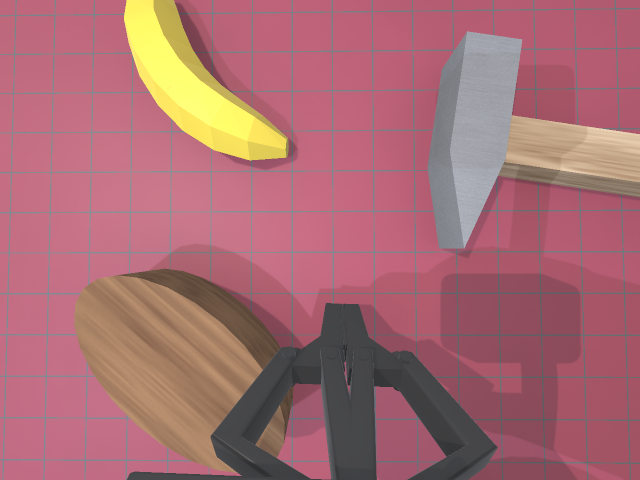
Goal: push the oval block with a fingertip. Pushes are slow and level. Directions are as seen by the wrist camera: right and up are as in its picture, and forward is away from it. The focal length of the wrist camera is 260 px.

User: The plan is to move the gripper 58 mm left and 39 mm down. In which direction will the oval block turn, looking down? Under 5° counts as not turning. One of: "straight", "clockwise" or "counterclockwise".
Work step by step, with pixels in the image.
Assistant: The push goes from (341, 311) to (218, 394).
In the image, it goes mostly left.
The center of mass is at (197, 356). Projected to the push's height, it's at (201, 353).
The push's line passes below the center of mass.
Pushing left, below the center of mass, turns it clockwise.
Answer: clockwise

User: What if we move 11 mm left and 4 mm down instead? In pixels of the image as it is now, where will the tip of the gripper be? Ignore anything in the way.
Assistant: (317, 319)
